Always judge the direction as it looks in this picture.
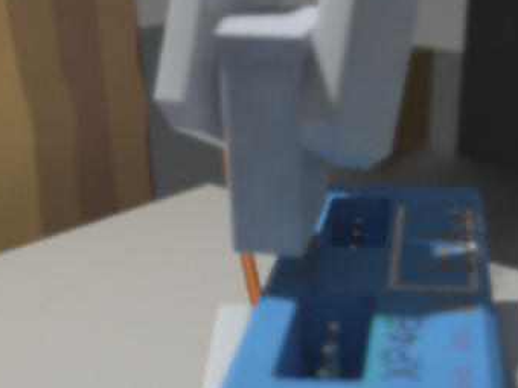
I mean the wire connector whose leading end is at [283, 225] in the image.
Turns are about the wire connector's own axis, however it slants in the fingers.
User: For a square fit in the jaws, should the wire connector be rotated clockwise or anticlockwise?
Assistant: Clockwise

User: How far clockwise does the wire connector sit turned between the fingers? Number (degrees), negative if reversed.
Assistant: -18.9
